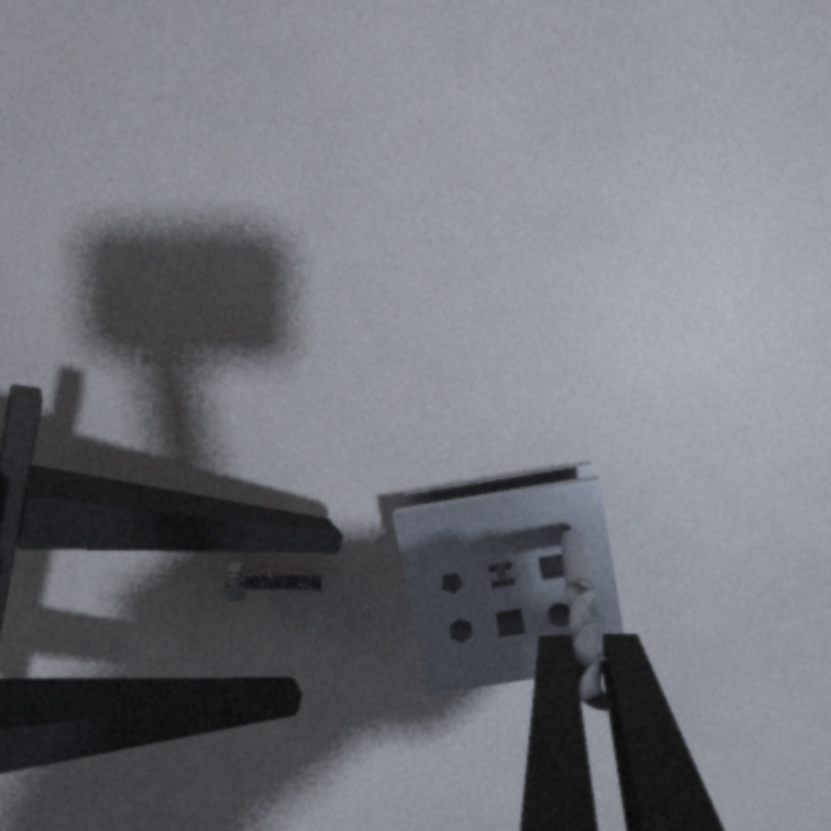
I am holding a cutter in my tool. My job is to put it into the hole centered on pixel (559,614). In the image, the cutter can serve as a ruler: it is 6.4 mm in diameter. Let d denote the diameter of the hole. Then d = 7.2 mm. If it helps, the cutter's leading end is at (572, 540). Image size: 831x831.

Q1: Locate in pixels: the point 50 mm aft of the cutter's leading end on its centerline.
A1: (583, 613)
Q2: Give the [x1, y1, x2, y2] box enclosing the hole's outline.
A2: [547, 602, 572, 627]
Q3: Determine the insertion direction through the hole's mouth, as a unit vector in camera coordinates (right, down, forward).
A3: [0.01, -0.14, 0.99]
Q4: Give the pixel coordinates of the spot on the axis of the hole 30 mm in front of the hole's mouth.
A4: (568, 662)
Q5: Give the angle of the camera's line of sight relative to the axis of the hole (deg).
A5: 22°
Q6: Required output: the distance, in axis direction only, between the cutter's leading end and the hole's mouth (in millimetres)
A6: 7.1 mm
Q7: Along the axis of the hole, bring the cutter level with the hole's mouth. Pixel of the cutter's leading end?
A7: (570, 532)
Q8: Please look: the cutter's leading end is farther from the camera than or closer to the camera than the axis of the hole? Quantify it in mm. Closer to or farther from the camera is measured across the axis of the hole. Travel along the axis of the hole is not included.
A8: Closer, 22.7 mm
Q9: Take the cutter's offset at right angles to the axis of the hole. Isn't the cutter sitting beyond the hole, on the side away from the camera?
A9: No
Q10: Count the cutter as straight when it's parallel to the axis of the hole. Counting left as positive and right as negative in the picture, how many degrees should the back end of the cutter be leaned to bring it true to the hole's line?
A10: -2°
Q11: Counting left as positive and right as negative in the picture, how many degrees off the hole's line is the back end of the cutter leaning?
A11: 2°
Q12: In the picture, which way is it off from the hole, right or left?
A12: right
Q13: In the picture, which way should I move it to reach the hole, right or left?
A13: left
